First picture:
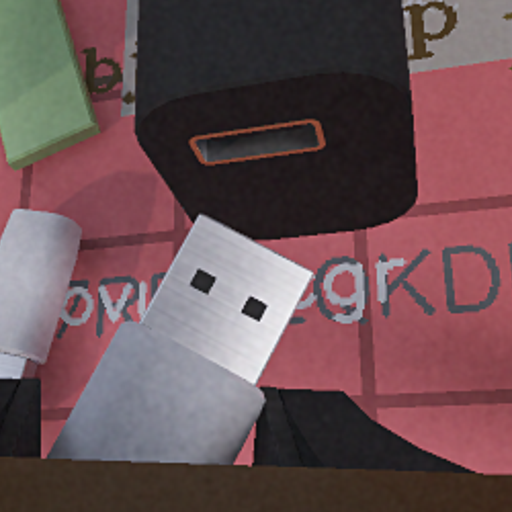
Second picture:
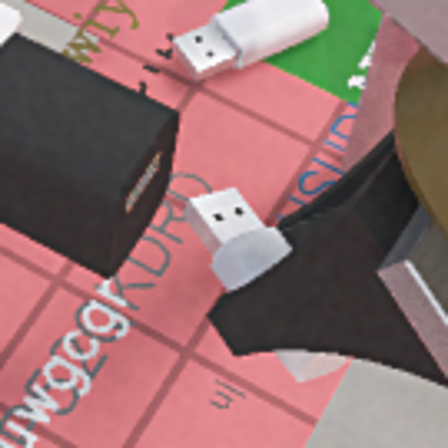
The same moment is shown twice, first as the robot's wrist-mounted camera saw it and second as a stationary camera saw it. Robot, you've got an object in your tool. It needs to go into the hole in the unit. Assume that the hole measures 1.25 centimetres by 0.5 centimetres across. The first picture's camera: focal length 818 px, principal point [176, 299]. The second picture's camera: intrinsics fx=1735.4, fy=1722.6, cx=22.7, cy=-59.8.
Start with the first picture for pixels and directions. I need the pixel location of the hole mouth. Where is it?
[257, 143]
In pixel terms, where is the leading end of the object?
[255, 247]
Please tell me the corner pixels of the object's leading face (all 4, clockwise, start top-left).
[200, 211], [315, 271], [308, 281], [198, 224]
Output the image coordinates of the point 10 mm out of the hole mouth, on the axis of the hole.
[259, 230]
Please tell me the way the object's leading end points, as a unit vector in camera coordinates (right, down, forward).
[0.48, -0.87, 0.15]
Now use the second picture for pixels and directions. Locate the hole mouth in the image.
[142, 182]
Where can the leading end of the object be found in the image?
[207, 200]
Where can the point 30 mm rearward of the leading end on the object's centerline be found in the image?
[298, 320]
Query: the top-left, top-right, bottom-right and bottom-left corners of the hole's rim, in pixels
[158, 153], [156, 167], [126, 211], [128, 197]
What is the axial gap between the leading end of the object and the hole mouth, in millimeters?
13.7 mm
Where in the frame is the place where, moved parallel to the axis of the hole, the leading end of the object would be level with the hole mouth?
[145, 168]
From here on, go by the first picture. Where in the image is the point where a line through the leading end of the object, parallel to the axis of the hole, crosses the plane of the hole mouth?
[252, 121]
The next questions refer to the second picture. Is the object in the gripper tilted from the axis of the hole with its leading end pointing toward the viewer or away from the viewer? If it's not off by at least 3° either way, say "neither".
Away
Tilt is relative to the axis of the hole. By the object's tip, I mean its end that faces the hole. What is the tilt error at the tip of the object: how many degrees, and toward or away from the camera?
17° away from the camera
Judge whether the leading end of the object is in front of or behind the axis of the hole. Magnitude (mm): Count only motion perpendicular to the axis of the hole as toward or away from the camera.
In front, 3.4 mm
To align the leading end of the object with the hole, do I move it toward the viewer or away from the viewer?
Away
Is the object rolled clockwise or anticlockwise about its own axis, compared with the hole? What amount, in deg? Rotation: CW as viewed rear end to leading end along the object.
Clockwise, 19°
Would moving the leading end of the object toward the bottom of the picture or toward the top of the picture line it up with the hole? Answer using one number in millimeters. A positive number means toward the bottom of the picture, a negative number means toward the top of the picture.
2.7
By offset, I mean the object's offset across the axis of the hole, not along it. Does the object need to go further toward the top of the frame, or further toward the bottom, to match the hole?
Further toward the bottom
